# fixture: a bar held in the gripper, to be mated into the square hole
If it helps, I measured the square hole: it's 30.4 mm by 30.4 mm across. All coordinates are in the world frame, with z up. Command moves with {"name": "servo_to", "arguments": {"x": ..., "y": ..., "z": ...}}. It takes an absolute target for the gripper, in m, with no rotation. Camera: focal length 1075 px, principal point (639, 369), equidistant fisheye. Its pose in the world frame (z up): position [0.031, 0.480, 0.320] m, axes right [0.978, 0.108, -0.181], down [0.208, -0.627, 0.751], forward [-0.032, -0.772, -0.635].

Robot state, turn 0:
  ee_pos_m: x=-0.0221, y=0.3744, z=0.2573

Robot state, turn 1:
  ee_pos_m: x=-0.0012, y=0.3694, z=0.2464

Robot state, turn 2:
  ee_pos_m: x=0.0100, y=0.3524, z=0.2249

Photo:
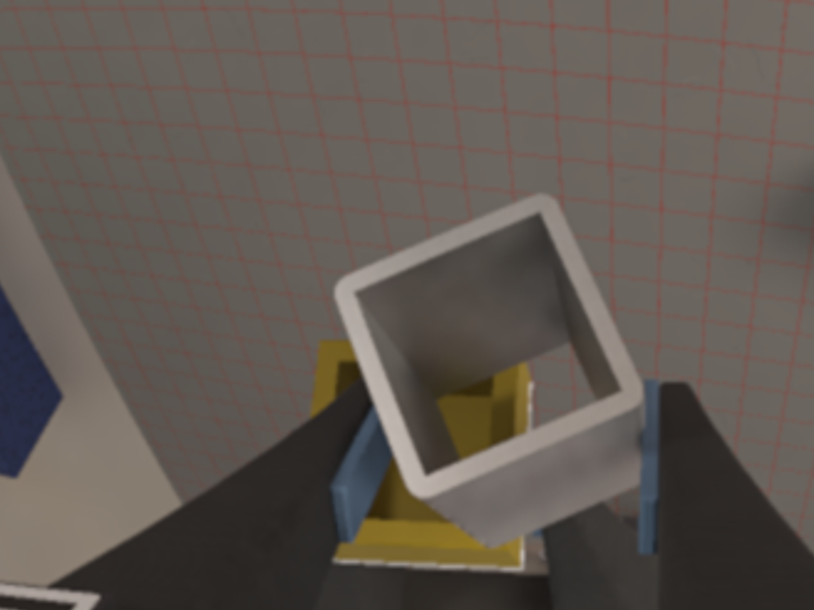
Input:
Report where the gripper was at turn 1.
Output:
x=-0.0012, y=0.3694, z=0.2464
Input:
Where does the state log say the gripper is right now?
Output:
x=0.0100, y=0.3524, z=0.2249
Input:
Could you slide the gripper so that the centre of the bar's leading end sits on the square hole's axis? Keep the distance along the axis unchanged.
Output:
{"name": "servo_to", "arguments": {"x": -0.0142, "y": 0.3507, "z": 0.2267}}
